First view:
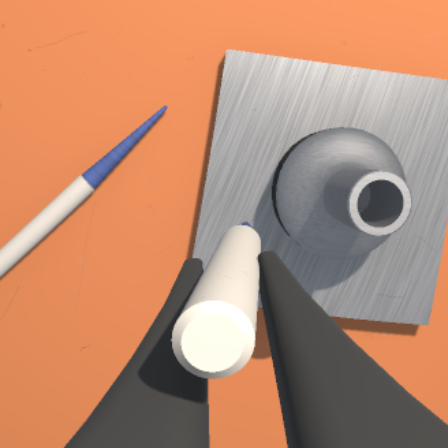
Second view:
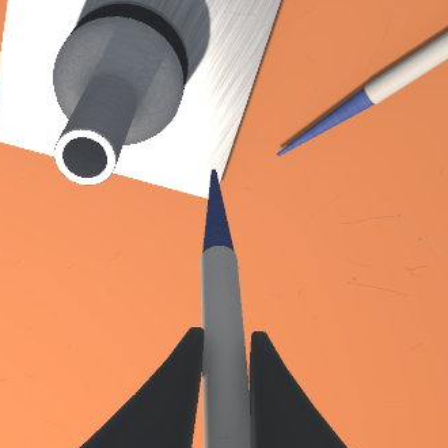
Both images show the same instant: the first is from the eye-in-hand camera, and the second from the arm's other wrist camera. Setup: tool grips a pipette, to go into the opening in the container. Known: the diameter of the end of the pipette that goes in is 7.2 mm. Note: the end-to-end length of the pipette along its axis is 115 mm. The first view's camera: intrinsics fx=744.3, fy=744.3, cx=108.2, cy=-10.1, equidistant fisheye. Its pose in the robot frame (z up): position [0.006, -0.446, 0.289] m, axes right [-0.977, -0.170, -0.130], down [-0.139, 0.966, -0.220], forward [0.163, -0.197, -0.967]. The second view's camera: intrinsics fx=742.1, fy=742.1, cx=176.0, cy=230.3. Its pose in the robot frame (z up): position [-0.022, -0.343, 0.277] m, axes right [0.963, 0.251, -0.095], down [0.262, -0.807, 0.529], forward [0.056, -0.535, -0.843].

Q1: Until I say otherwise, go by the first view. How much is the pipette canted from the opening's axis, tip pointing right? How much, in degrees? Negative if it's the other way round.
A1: 5
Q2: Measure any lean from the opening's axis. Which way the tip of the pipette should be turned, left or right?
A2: It should be turned to the left.
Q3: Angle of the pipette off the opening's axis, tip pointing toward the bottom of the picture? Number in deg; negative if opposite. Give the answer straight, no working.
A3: 0
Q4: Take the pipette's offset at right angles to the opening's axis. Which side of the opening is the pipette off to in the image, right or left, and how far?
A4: Left, 34.7 mm
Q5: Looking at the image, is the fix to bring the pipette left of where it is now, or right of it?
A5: The fix is to bring it right.
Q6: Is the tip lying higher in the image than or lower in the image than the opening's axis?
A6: Lower
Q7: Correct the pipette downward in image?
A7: No
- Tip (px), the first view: (246, 224)
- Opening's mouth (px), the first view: (380, 203)
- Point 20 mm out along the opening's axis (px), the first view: (400, 208)
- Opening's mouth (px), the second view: (84, 157)
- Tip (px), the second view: (213, 171)
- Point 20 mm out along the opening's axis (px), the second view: (68, 194)
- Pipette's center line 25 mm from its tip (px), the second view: (216, 222)
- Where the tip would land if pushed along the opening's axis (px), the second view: (214, 162)
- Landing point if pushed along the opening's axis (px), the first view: (245, 222)
